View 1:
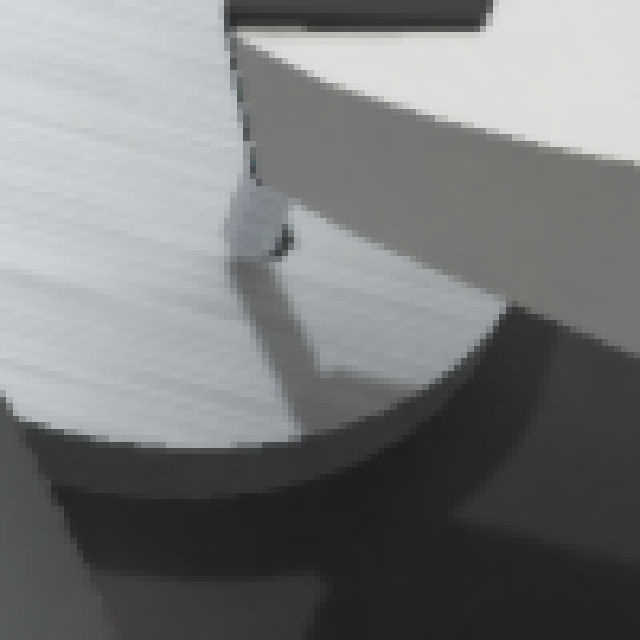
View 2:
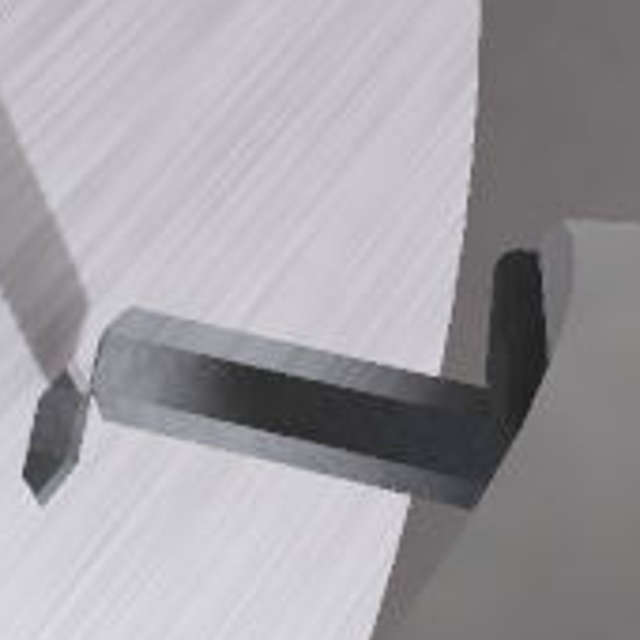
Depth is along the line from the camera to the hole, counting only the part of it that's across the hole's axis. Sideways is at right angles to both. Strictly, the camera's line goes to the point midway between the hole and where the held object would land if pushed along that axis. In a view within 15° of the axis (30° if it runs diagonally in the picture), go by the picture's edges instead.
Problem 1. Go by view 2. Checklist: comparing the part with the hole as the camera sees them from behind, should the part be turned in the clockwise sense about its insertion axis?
No
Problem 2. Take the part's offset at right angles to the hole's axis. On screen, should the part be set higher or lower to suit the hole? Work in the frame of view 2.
lower
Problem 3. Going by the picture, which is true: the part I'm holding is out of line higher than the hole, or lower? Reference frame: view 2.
higher
